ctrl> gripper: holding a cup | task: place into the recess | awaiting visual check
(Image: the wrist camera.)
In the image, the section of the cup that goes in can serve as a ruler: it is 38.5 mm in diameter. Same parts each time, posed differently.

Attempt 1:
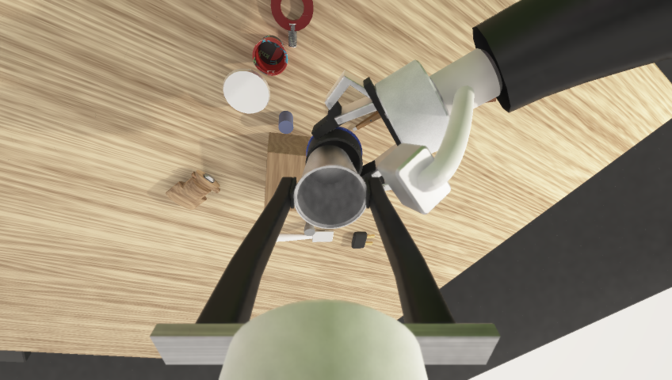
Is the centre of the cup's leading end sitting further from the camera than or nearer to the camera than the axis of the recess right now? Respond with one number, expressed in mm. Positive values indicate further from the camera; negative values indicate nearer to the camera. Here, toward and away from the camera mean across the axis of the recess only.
-1
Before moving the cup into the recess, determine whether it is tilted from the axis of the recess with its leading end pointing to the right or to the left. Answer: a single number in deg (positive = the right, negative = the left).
-3
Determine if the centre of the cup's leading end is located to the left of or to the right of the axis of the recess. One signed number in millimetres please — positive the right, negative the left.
-5
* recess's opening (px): [334, 165]

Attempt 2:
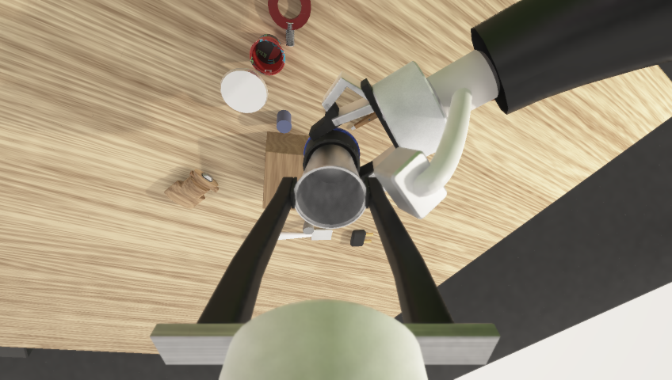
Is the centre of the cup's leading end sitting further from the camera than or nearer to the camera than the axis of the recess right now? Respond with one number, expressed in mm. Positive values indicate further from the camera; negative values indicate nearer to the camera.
-3
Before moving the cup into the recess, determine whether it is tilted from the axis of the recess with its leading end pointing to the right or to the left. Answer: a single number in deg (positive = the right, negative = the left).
0
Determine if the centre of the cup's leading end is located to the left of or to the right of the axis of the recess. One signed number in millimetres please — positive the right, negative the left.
0
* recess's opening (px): [331, 166]

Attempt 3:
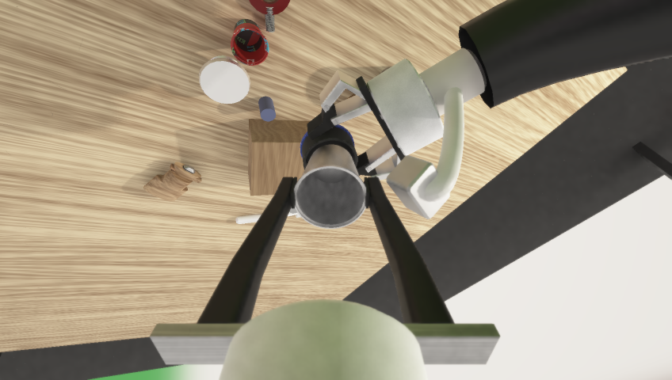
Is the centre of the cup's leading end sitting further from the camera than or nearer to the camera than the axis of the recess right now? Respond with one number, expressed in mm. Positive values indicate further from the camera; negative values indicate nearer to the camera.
-7
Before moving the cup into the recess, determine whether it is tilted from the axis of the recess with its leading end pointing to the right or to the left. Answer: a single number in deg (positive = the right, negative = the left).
7
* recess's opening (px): [330, 162]

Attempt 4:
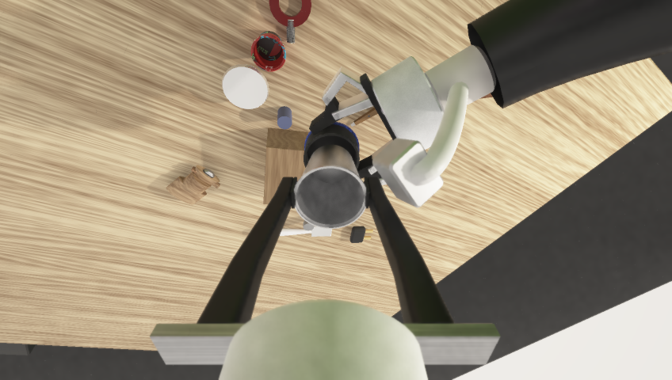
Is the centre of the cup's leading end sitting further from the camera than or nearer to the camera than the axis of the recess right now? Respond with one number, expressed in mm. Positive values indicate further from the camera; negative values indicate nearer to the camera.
0
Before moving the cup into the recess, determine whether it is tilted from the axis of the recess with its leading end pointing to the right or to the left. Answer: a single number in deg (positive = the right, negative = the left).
0
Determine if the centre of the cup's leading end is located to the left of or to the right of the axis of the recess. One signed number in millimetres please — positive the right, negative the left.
0
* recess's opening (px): [331, 160]

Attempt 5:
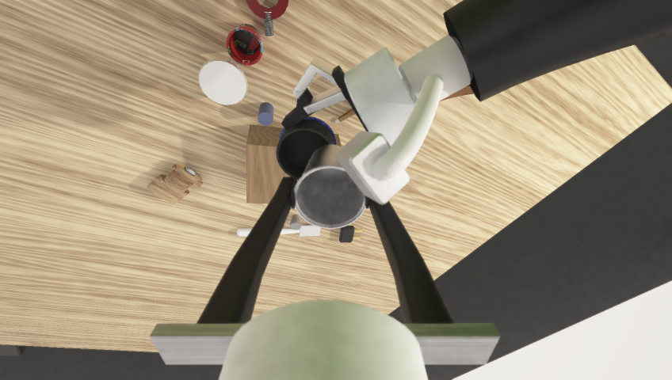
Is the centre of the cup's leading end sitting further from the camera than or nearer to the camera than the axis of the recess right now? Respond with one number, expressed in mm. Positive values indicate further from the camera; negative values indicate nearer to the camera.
4
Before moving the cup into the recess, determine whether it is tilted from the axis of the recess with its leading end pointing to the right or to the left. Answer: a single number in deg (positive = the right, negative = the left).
0
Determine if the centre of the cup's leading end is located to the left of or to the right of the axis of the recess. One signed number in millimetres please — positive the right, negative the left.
23
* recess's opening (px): [305, 156]
